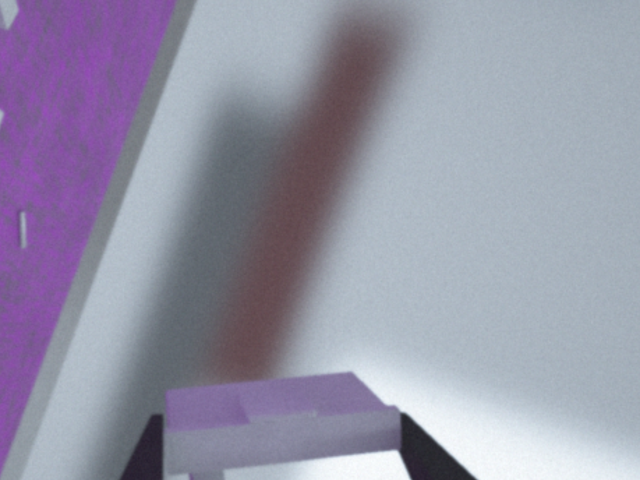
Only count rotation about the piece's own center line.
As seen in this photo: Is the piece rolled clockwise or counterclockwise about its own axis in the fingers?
counterclockwise

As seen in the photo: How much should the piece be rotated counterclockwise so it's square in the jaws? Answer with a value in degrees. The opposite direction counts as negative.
-5
